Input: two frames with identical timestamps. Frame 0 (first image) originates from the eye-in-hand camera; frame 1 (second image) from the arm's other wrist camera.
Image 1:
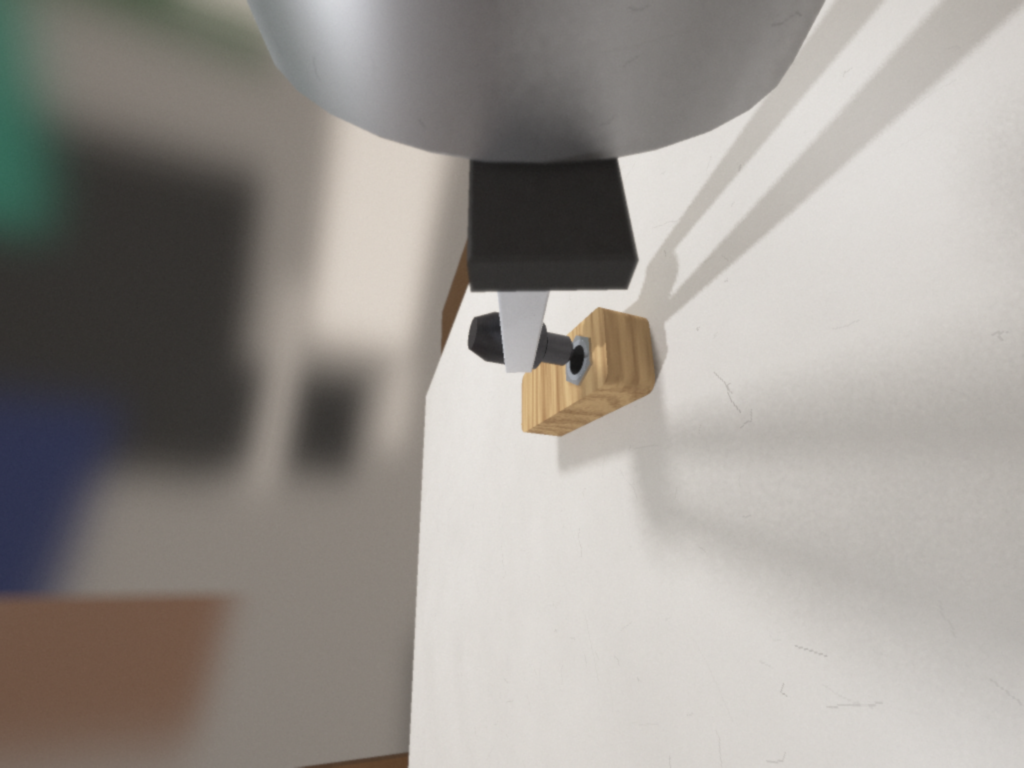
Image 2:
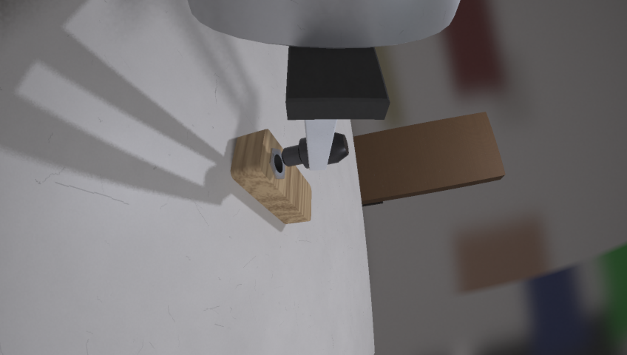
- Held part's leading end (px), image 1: [568, 351]
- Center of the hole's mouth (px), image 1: [576, 359]
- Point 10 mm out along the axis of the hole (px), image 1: [555, 355]
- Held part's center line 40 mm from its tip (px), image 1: [473, 333]
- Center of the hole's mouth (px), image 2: [278, 163]
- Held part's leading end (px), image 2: [284, 157]
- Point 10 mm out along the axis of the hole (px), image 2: [292, 160]
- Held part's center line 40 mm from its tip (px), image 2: [345, 144]
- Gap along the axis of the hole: 6.6 mm
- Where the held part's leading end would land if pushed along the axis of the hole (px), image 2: [275, 159]
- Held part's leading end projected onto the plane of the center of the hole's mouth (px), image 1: [582, 354]
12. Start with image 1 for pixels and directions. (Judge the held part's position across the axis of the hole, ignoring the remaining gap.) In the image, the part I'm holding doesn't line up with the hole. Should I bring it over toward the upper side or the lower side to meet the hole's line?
lower
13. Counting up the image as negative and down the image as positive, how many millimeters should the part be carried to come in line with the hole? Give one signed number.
+2.7 mm
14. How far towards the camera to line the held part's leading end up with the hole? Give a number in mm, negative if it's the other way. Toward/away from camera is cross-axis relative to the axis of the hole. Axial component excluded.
-4.2
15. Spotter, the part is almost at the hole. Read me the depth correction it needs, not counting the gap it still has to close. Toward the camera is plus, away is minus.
-4.2 mm
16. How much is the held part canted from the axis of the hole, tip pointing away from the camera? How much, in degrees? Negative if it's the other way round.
0
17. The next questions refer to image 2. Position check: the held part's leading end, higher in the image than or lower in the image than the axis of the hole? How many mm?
Higher, 2.8 mm
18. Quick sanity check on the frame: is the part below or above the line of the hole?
Above
